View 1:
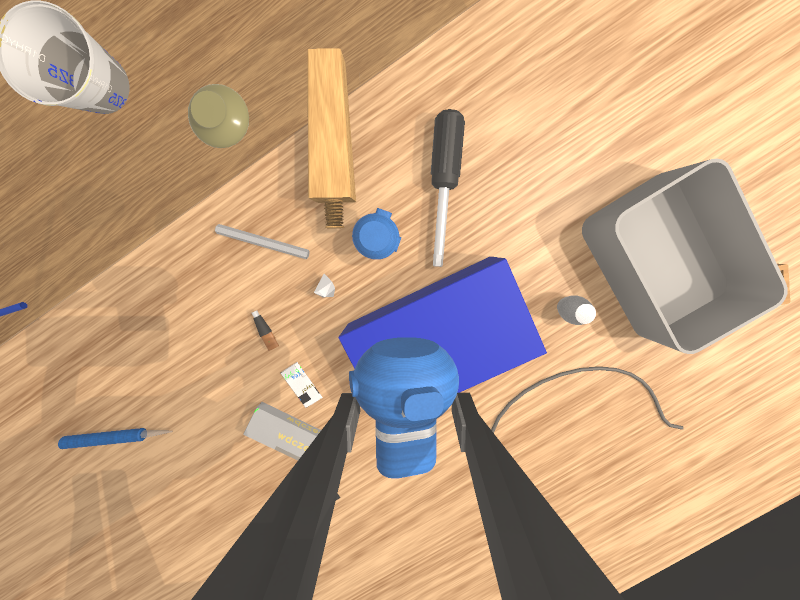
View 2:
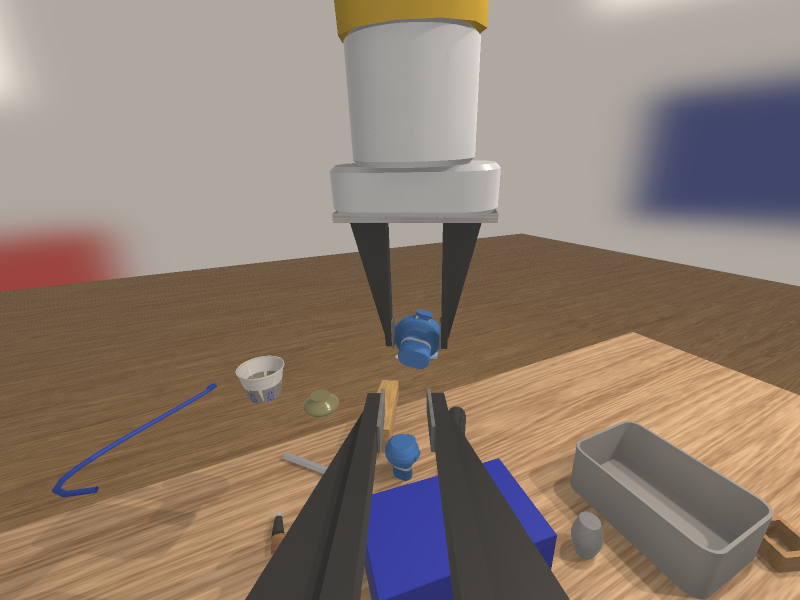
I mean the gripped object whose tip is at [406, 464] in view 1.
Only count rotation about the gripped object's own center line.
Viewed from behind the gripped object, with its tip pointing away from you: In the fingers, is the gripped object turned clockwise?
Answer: no
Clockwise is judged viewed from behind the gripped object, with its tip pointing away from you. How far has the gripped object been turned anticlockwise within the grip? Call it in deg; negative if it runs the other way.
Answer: 15
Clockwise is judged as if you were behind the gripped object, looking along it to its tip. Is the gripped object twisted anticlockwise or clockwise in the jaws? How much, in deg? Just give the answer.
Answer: anticlockwise, 15 degrees
